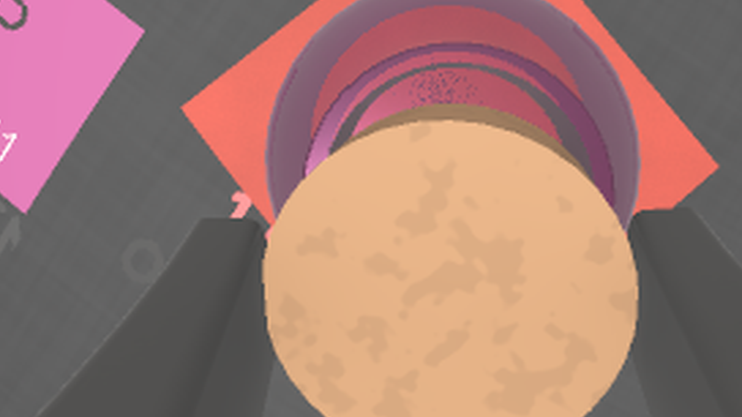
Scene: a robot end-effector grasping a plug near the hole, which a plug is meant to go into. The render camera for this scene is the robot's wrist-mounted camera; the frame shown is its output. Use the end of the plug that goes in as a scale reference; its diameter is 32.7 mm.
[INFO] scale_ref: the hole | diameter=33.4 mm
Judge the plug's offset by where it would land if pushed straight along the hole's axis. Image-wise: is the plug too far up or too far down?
Too far down
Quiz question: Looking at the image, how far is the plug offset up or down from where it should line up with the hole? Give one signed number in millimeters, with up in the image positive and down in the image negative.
-1.9 mm
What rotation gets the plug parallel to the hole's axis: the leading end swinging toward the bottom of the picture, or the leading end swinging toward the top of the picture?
Down
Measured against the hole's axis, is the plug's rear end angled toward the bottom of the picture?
Yes
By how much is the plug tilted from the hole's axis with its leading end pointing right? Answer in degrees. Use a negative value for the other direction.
3
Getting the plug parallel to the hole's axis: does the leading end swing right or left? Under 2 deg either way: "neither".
Left
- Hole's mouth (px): (458, 198)
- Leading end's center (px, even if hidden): (459, 217)
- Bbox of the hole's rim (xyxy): [321, 62, 594, 330]
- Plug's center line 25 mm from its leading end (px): (450, 291)
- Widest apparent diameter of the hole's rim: 274 px
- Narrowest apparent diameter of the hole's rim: 266 px
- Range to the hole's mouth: 12.7 cm
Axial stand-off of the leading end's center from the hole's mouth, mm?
Hard to tell when looking along the axis: probably 0 to 11 mm. A look from the side would settle it.
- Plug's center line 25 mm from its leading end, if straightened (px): (464, 248)
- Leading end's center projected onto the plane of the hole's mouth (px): (459, 213)
